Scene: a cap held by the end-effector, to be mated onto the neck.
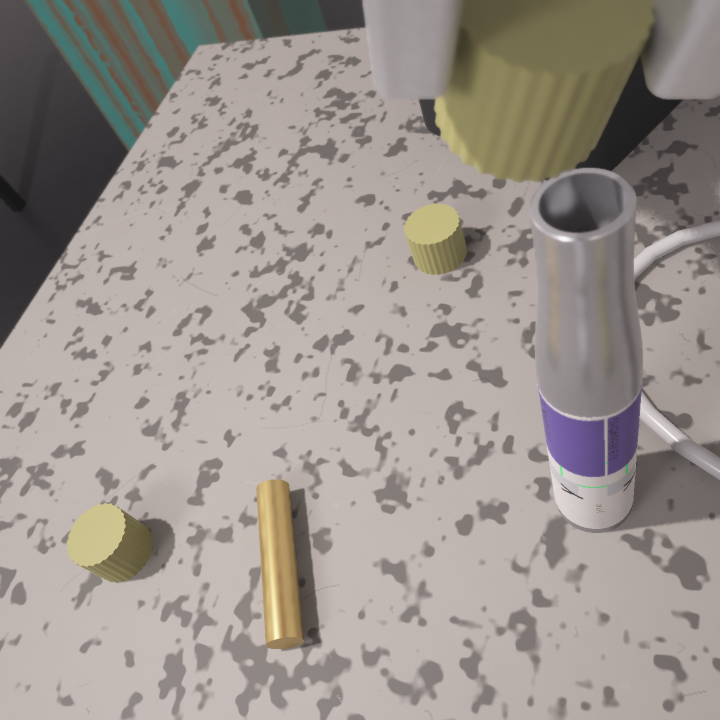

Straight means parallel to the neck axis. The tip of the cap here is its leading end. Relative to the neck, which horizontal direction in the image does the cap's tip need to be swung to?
Right
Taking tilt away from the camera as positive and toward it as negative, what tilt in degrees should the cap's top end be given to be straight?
+12°
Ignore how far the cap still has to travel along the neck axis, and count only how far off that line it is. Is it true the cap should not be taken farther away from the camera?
No
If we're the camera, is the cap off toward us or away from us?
toward us
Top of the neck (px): (581, 202)
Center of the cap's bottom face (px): (517, 113)
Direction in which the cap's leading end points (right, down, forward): [0.00, 0.38, 0.93]
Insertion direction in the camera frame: [0.28, 0.55, 0.78]
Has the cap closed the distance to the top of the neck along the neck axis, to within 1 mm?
No
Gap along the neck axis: 28 mm
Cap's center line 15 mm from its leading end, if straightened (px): (506, 17)
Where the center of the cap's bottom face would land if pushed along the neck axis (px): (533, 243)
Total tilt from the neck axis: 21°
